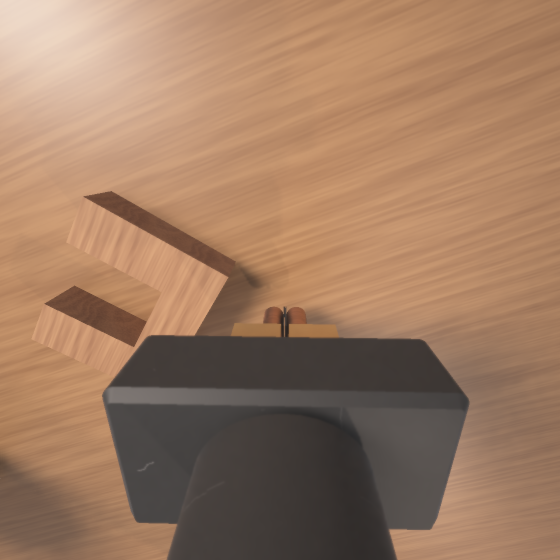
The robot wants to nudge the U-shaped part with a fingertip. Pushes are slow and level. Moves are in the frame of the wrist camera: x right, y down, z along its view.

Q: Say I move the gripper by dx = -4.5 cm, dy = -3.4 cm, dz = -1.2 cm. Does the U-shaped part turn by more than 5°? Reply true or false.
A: true

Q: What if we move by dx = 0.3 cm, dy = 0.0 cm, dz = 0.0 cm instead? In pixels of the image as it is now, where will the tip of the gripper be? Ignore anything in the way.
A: (290, 317)

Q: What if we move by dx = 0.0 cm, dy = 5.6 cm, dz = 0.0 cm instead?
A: (284, 425)

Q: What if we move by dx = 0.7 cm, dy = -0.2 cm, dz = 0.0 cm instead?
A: (298, 314)

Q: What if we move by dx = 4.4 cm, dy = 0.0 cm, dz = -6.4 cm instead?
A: (430, 342)

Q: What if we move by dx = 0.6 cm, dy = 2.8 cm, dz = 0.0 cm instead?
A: (297, 371)
